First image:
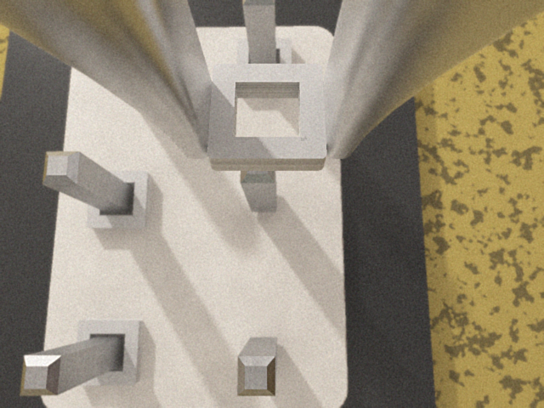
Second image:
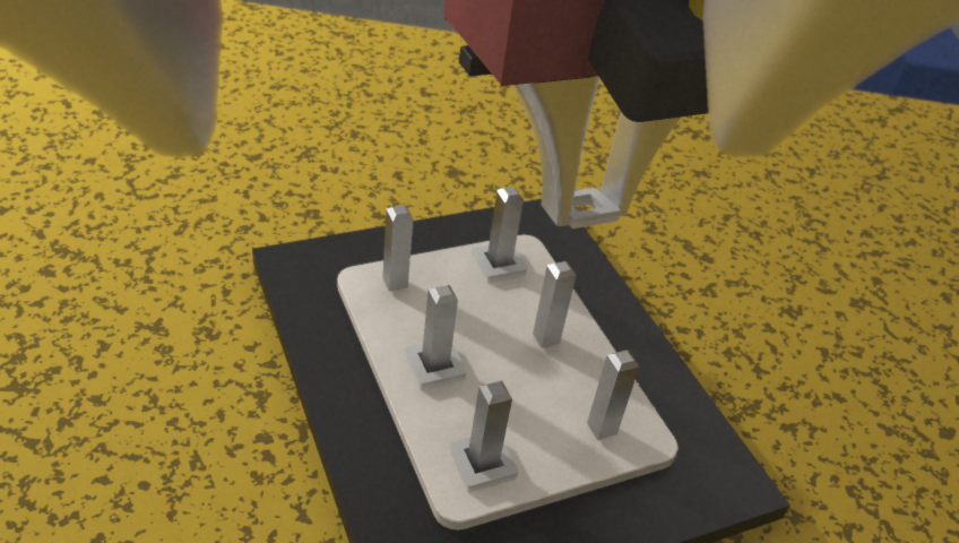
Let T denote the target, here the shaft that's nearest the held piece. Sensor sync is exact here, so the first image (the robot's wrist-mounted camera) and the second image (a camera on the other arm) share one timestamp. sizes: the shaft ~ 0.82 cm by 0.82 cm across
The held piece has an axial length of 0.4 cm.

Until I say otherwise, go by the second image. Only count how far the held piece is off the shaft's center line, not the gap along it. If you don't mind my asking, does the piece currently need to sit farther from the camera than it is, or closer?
closer
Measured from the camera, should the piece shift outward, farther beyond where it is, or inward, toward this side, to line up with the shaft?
Inward
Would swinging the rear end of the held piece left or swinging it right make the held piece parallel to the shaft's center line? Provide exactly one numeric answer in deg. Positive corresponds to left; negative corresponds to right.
-6
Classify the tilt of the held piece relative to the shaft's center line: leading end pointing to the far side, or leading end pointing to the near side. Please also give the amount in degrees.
Near side, 10°
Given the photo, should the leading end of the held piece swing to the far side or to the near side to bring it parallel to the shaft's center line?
Far side
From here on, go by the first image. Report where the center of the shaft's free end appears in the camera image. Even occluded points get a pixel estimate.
(257, 164)
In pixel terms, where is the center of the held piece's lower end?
(267, 123)
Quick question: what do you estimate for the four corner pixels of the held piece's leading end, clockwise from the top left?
(216, 80), (319, 80), (324, 171), (210, 171)
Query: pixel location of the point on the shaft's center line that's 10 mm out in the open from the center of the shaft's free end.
(254, 149)
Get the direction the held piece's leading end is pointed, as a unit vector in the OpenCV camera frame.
[0.00, 0.38, 0.93]
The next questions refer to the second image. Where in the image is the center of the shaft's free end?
(562, 266)
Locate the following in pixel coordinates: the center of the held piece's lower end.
(583, 213)
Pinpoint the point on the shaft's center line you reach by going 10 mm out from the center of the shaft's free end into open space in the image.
(567, 246)
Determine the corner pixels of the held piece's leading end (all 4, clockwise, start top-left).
(547, 205), (593, 198), (619, 221), (572, 229)
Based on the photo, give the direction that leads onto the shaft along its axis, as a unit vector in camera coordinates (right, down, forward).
[-0.11, 0.74, 0.67]
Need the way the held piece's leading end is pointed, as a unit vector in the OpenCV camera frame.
[-0.05, 0.85, 0.52]
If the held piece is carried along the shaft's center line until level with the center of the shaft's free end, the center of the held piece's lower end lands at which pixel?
(571, 266)
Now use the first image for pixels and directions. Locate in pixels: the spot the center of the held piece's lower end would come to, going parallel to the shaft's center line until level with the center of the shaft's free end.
(271, 166)
